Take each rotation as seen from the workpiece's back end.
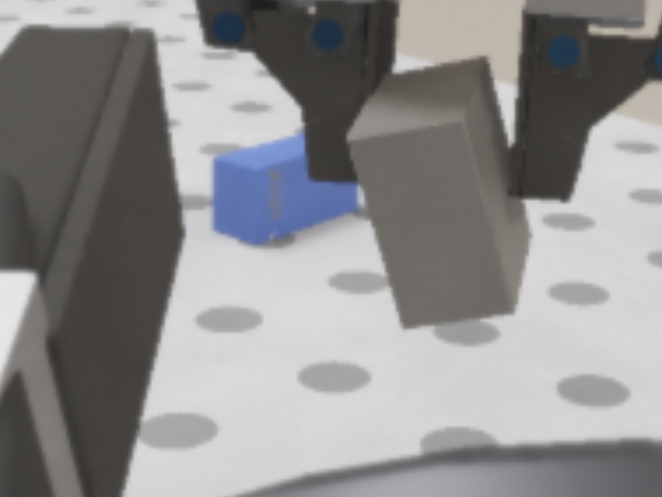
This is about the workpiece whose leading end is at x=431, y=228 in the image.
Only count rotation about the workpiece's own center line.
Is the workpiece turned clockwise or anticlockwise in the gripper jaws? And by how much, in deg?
Clockwise, 15°
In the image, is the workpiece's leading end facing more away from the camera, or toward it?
Toward
